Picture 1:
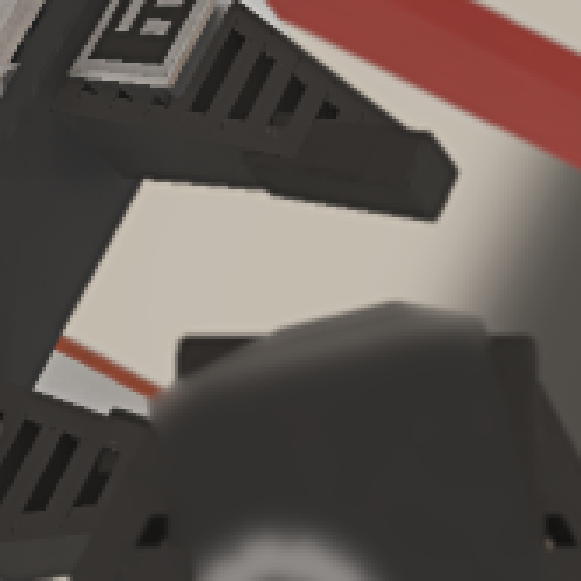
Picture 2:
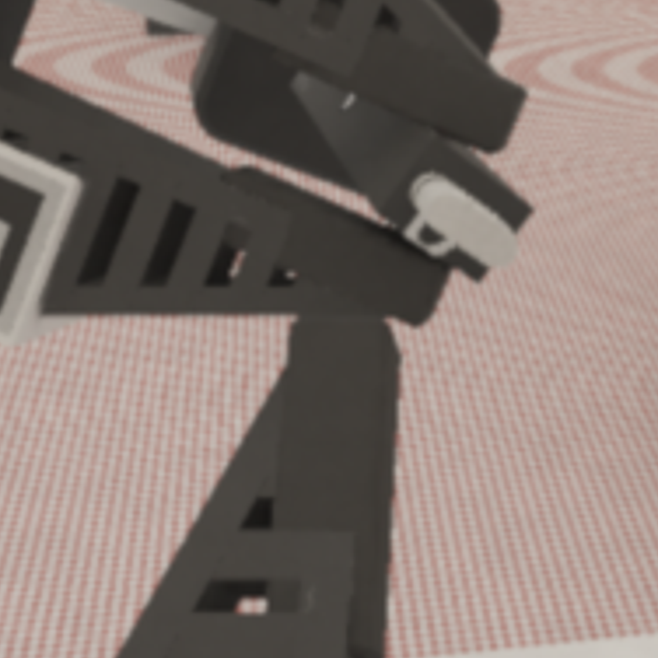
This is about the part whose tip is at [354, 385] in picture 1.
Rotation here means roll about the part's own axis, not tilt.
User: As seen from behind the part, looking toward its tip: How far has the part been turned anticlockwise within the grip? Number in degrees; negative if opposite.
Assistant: +14

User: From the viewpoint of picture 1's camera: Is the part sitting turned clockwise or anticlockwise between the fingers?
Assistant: Anticlockwise

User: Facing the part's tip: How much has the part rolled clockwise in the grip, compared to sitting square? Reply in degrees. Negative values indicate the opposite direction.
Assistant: +14
